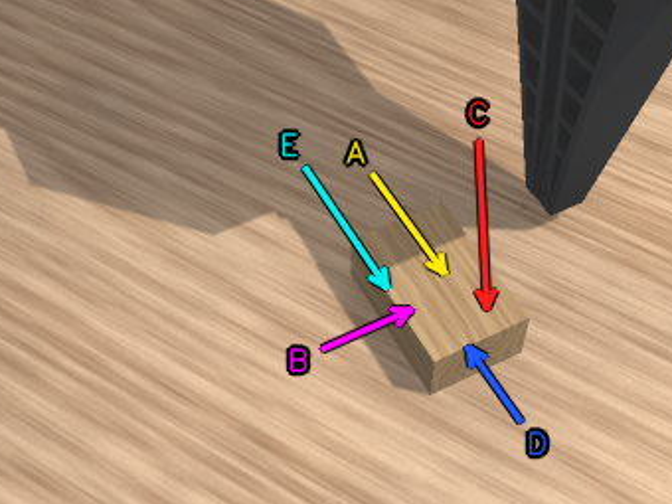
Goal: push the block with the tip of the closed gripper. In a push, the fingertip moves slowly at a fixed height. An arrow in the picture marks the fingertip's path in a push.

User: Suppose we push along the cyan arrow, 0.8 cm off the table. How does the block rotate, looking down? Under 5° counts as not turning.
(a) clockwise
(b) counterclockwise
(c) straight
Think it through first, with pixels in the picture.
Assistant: The push goes from [305, 168] to [386, 286].
In the picture, it goes mostly down.
The center of mass is at [436, 295].
The push's line passes left of the center of mass.
Pushing down, left of the center of mass, turns it counterclockwise.
Answer: b
